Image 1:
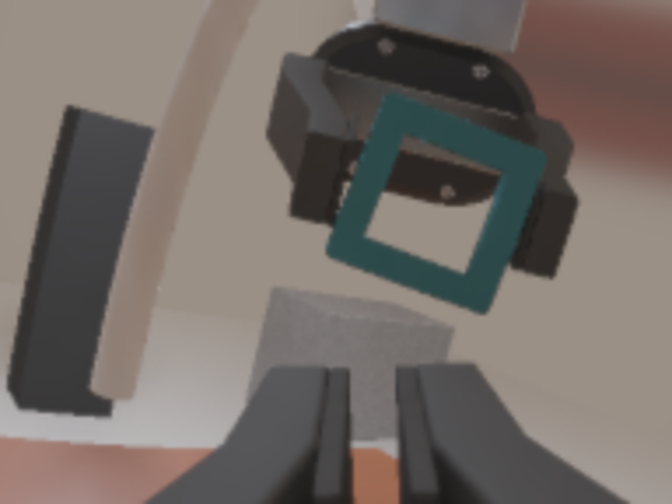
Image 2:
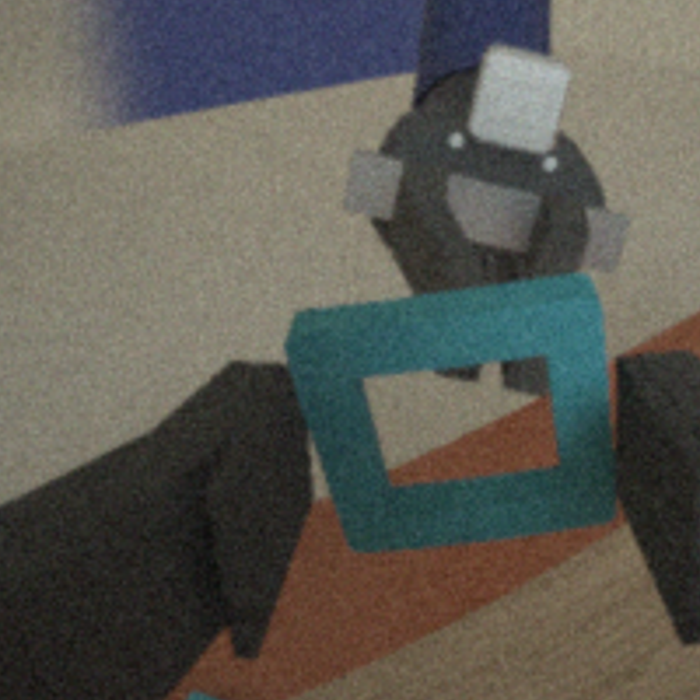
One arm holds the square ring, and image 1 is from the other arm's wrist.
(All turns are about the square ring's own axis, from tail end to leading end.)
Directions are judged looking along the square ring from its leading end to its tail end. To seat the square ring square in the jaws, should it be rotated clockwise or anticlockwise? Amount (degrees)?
anticlockwise, 7.3°

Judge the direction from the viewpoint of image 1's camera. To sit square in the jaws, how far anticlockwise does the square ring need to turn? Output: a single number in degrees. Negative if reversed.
7.3

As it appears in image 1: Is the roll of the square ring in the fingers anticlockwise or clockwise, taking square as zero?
clockwise

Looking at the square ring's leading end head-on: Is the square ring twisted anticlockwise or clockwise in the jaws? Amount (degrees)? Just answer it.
clockwise, 7.3°
